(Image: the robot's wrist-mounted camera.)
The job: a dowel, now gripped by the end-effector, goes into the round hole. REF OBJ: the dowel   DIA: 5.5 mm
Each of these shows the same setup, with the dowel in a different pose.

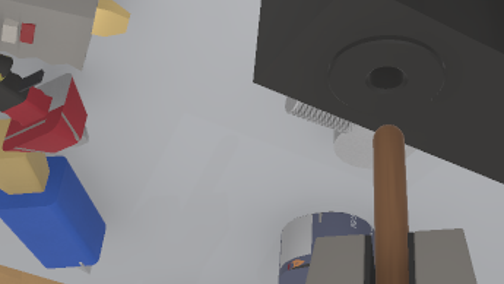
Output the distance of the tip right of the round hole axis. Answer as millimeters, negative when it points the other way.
0
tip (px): (388, 127)
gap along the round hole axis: 10 mm

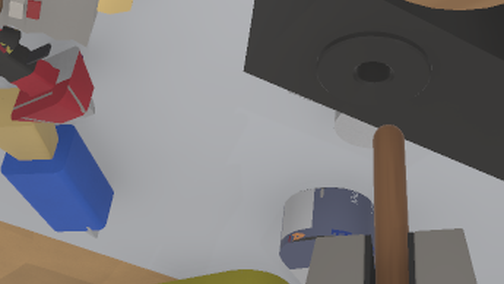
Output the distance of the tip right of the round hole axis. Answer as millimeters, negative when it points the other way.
3
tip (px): (388, 127)
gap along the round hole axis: 13 mm

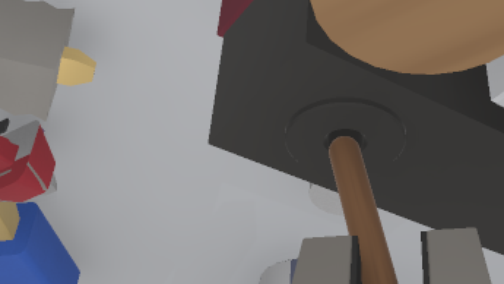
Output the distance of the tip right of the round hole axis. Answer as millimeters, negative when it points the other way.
-1
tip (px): (341, 140)
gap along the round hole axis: 0 mm

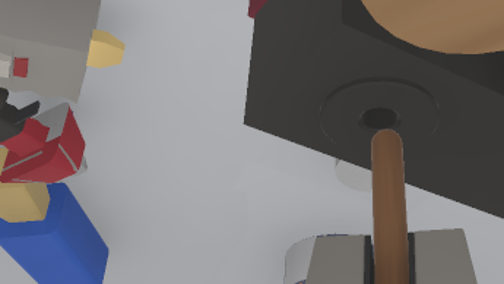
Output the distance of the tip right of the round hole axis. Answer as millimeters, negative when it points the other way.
1
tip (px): (386, 132)
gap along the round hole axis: 3 mm

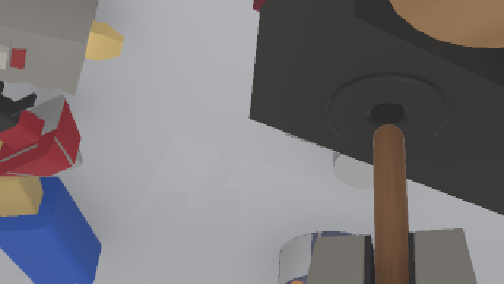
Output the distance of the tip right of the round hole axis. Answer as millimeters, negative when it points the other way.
0
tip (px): (388, 127)
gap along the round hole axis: 2 mm

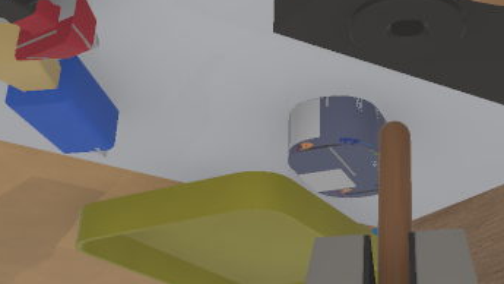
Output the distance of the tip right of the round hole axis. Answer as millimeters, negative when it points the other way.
-3
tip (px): (394, 123)
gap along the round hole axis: 18 mm

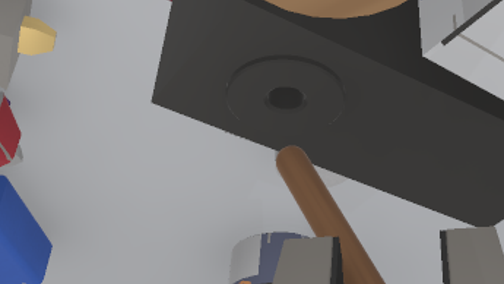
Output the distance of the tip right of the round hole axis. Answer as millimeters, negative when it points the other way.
1
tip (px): (285, 150)
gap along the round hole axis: 10 mm

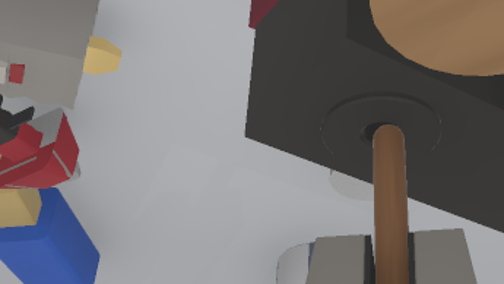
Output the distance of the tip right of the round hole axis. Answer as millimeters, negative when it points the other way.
1
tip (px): (388, 127)
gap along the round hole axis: 1 mm
